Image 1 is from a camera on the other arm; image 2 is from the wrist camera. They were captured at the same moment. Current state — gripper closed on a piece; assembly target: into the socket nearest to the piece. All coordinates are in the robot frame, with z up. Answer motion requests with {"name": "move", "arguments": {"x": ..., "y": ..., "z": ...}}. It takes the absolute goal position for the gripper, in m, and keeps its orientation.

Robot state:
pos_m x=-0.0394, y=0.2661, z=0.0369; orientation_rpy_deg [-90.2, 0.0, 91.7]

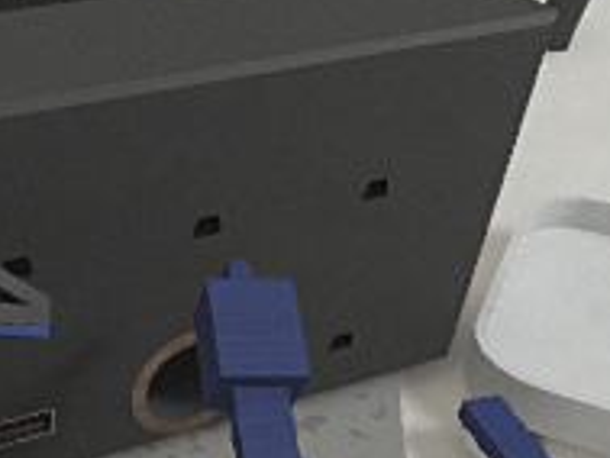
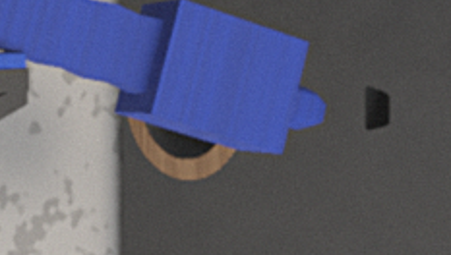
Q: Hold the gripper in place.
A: {"name": "move", "arguments": {"x": -0.0394, "y": 0.2661, "z": 0.0369}}
